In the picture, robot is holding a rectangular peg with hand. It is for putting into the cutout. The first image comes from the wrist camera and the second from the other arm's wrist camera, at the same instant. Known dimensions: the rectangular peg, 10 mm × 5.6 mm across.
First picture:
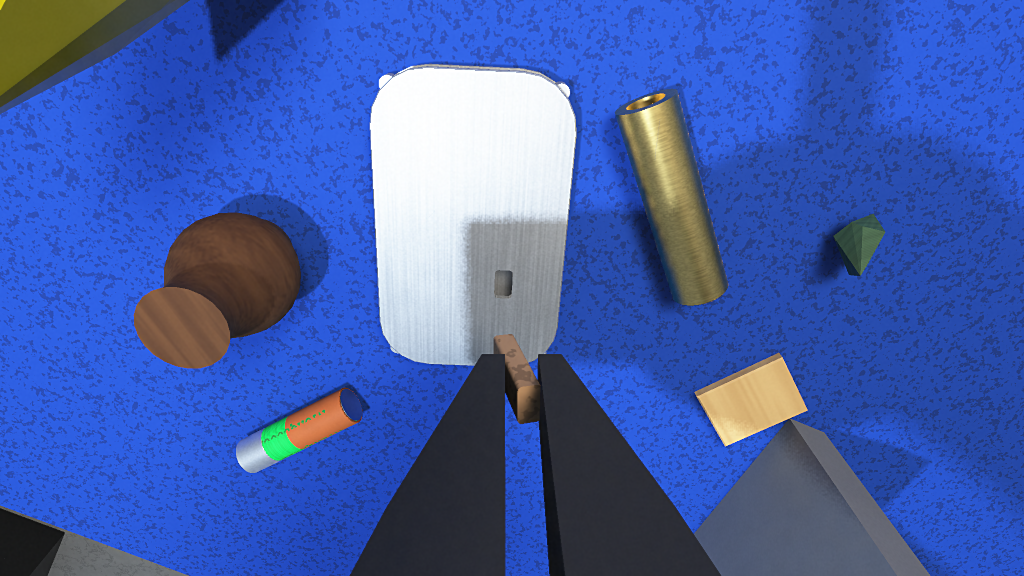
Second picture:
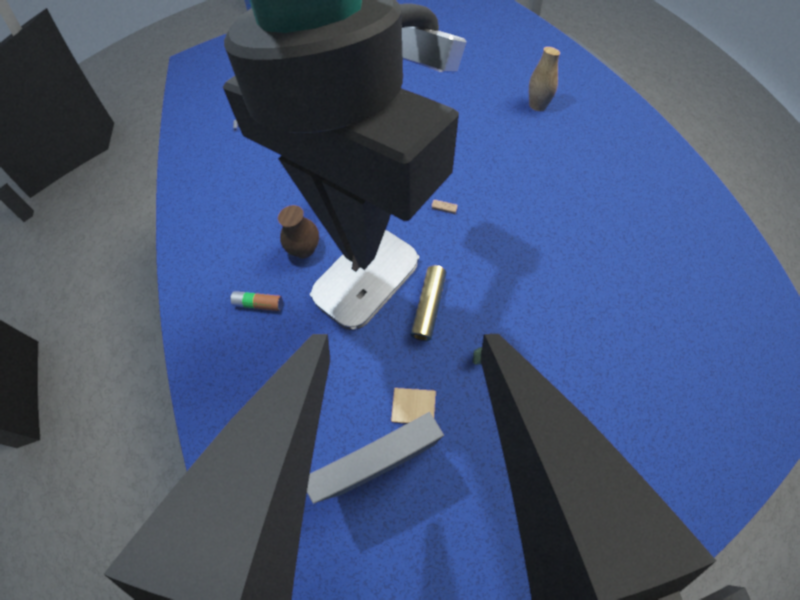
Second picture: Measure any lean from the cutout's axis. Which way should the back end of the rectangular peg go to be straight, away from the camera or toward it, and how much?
Away from the camera, 9 degrees.
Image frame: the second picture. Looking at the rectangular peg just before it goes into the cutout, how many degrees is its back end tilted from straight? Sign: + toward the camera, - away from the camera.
+9°
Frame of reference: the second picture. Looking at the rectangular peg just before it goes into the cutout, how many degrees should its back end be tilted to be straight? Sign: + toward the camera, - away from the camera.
-9°
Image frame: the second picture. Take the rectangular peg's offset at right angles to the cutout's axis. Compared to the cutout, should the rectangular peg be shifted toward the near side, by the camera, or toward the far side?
Toward the near side, 1.3 mm.
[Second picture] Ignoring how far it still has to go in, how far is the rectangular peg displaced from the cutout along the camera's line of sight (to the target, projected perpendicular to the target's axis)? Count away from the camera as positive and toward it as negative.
+1.3 mm
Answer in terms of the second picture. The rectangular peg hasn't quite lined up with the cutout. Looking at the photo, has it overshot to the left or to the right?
It has overshot to the right.
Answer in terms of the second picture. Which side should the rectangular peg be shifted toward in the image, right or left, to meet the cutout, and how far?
Left, 1.9 mm
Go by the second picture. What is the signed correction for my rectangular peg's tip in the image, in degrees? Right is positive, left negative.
10°
